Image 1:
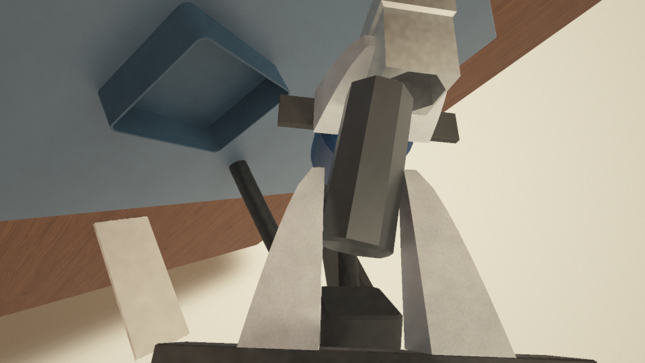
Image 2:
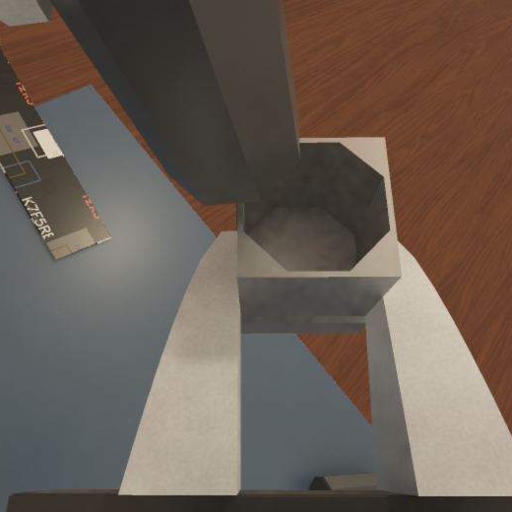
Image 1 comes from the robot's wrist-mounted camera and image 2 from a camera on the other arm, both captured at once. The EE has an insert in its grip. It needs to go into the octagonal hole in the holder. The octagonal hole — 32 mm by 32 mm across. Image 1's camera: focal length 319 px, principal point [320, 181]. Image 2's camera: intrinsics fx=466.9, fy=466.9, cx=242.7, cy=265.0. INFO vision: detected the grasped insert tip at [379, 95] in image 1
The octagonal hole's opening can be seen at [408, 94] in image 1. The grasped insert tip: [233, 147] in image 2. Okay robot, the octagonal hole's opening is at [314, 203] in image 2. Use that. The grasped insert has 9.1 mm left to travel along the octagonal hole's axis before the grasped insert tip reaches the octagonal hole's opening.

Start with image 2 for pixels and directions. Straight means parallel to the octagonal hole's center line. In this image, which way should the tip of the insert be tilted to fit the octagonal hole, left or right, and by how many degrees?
Left, 10 degrees
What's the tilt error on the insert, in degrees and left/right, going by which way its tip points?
10° right
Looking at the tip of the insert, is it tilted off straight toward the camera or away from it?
Away
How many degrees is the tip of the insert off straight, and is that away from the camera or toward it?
2°, away from the camera
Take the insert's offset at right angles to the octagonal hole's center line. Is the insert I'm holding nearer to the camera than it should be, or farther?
It's farther than it should be.
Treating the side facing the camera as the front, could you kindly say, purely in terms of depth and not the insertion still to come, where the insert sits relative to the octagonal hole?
Behind it
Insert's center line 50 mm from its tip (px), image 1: [360, 200]
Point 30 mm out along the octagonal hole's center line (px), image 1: [412, 149]
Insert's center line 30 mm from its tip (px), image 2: [191, 36]
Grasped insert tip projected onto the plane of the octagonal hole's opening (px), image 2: [235, 170]
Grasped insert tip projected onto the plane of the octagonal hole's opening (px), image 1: [378, 78]
